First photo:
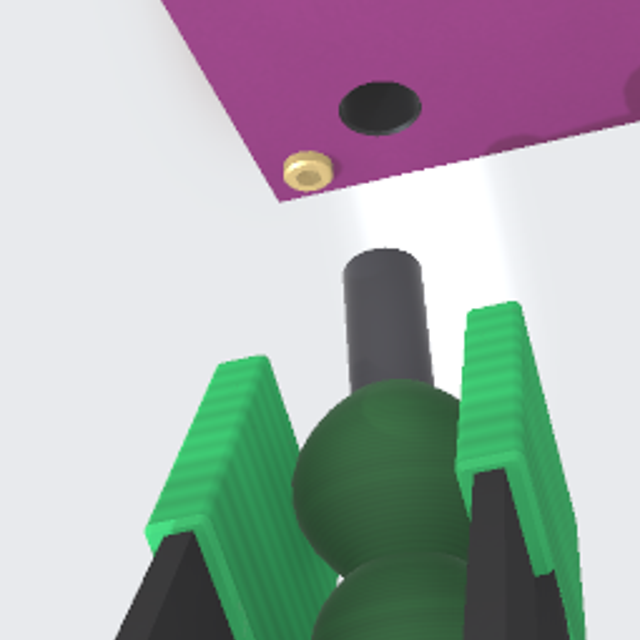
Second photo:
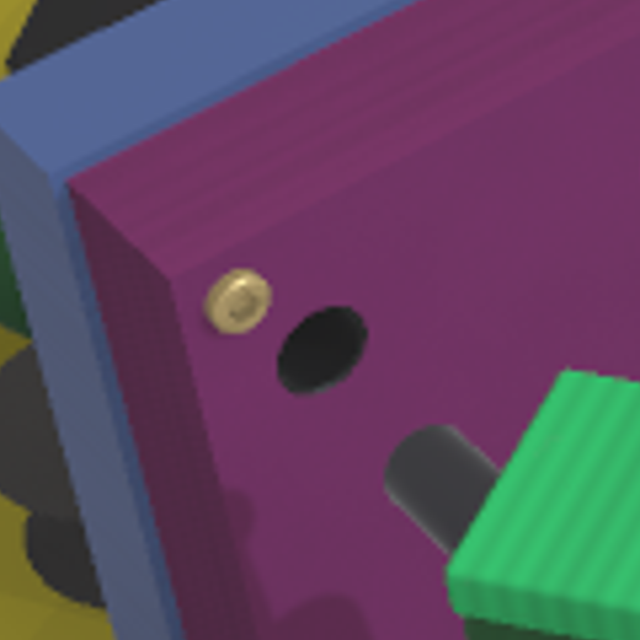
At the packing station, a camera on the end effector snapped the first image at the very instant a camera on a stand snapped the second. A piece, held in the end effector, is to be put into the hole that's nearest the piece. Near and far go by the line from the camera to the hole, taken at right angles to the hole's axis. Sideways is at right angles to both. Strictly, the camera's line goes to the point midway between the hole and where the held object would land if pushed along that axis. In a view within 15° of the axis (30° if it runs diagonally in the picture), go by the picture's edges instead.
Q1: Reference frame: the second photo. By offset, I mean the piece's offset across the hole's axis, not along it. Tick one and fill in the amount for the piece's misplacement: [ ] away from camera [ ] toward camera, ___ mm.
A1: Toward camera, 2.5 mm
